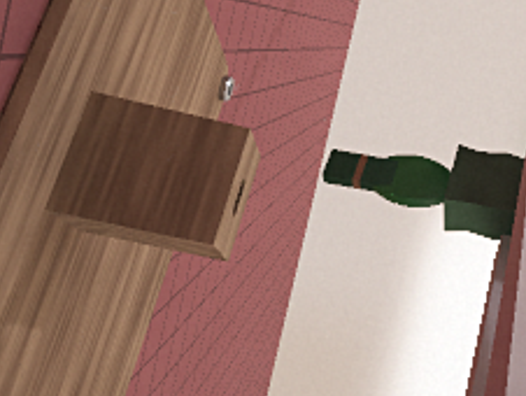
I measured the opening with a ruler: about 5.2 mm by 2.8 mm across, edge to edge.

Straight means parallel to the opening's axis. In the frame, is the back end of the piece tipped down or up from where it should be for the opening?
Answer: up

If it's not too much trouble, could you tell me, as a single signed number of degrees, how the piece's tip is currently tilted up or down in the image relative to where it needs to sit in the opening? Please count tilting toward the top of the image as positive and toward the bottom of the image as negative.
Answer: -3°

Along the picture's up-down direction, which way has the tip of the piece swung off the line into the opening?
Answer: Downward

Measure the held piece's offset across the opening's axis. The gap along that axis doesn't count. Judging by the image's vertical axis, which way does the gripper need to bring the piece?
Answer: Down

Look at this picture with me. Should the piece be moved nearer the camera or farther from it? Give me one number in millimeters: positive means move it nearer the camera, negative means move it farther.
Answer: -3.5 mm

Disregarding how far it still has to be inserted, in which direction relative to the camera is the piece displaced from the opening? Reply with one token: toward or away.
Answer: toward

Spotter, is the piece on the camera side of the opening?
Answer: Yes

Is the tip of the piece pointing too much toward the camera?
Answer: No
